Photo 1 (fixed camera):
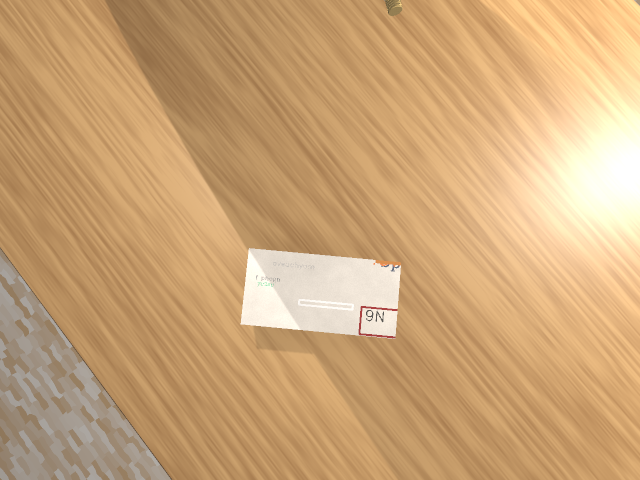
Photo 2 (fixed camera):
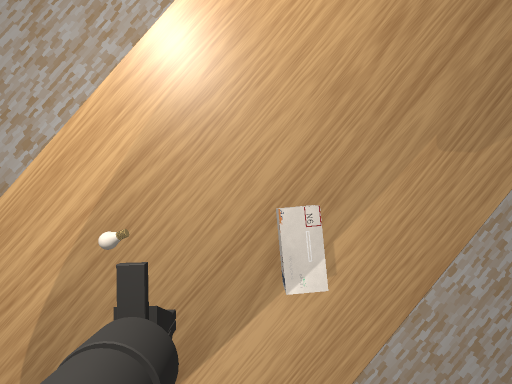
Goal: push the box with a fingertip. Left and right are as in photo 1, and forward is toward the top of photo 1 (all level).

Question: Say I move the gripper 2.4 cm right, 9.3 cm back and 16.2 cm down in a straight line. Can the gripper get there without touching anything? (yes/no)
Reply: yes
